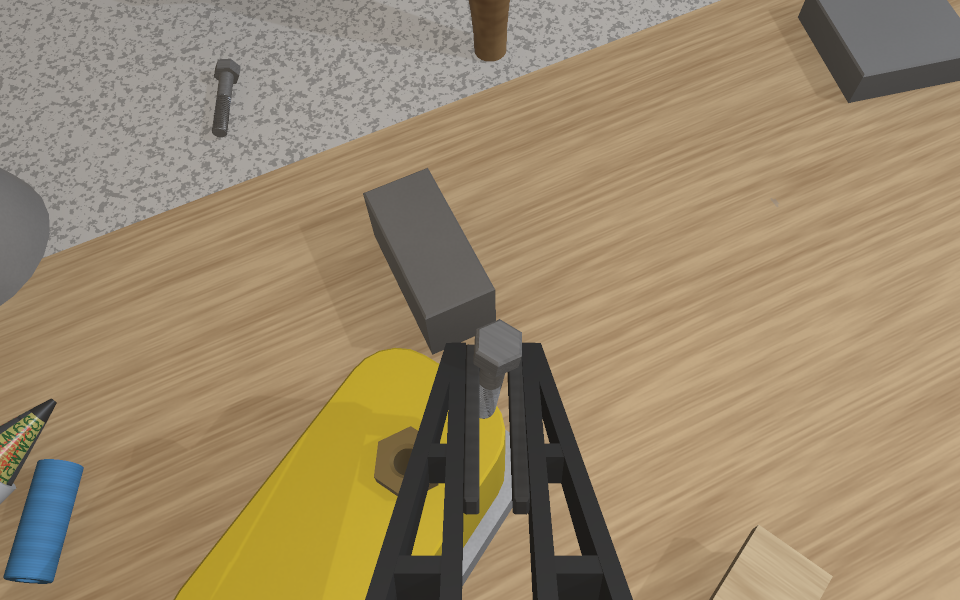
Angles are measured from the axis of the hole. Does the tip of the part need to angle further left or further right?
Further right
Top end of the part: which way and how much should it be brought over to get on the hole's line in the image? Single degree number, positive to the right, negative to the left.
-7°
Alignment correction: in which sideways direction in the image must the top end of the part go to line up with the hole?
Left
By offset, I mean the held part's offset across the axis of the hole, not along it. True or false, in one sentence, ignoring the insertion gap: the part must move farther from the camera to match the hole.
False, it must not move farther from the camera.
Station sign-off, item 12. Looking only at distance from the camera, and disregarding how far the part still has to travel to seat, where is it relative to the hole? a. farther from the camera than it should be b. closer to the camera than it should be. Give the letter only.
a
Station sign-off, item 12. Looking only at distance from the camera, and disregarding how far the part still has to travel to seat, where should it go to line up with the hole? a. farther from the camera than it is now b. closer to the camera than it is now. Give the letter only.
b
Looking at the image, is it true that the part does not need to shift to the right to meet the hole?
Yes
